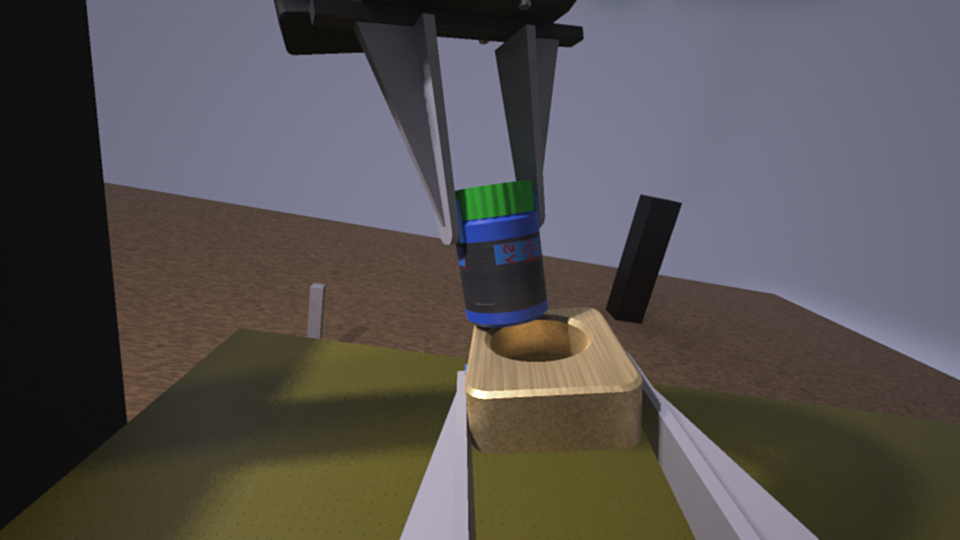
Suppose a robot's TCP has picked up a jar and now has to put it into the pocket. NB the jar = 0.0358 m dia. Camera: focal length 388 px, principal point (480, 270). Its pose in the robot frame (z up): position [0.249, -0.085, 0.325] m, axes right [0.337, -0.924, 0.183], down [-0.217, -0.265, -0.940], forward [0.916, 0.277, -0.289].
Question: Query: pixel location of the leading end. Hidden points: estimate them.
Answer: (507, 315)
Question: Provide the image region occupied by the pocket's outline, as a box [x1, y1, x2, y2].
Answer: [489, 315, 587, 359]
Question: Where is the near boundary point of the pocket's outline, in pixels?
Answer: (541, 359)
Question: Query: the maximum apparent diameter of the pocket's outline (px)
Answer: 98 px
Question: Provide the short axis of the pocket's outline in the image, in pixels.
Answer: 43 px
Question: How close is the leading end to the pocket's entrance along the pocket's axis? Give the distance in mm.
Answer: 2 mm
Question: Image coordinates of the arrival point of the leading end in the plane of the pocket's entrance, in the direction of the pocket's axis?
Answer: (508, 319)
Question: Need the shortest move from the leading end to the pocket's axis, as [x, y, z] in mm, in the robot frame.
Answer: [-13.5, -15.6, 3.3]
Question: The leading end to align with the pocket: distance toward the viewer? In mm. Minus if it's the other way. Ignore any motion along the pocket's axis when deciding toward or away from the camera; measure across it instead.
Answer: +17
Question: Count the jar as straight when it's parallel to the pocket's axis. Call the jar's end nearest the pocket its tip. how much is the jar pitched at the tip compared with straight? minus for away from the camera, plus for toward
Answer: +5.9°
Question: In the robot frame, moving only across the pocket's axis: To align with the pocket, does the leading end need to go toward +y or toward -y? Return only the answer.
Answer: -y
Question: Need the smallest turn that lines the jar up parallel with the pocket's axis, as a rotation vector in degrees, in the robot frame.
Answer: [4, -5, 2]
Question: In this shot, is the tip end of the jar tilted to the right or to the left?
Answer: It's tilted to the right.
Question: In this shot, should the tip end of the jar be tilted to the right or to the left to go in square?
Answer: It should be tilted to the left.
